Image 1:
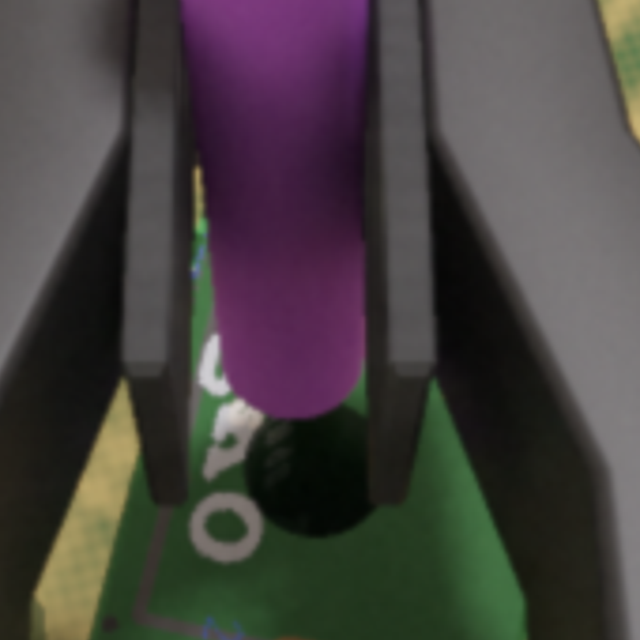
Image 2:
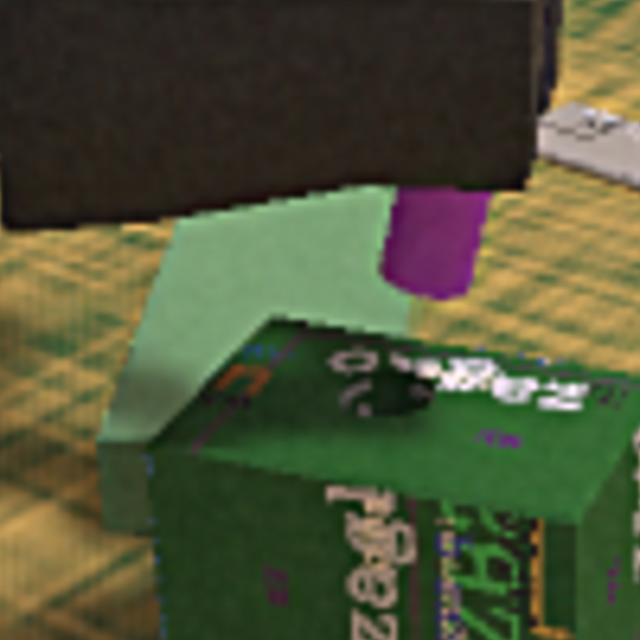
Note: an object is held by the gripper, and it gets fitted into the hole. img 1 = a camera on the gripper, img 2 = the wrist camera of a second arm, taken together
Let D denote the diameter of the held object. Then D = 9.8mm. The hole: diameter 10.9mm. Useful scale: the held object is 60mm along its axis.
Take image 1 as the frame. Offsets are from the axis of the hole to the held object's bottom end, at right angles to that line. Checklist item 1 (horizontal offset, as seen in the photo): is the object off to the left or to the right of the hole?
Left
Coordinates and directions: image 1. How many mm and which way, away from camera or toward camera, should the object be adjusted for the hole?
4 mm toward the camera.
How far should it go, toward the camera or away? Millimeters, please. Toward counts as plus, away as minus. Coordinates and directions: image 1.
+4 mm
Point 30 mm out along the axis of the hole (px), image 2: x=376, y=131
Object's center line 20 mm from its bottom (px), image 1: x=283, y=176
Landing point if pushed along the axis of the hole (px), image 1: x=291, y=414
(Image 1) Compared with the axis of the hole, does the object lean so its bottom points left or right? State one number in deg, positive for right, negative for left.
2.6
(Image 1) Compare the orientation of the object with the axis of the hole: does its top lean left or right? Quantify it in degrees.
2.6 deg left
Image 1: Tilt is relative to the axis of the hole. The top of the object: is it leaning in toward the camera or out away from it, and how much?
Out away from the camera, 12.4 degrees
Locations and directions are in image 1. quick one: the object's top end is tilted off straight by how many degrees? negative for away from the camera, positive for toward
-12.4°
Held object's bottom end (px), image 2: x=424, y=277
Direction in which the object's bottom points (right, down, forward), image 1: [0.03, 0.66, 0.75]
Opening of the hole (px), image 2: x=385, y=392
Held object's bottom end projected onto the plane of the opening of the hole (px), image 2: x=427, y=386
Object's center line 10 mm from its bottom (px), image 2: x=443, y=191
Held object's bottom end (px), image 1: x=292, y=356
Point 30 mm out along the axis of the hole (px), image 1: x=326, y=326
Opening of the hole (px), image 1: x=316, y=467
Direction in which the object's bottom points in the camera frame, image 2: [-0.20, 0.90, 0.39]
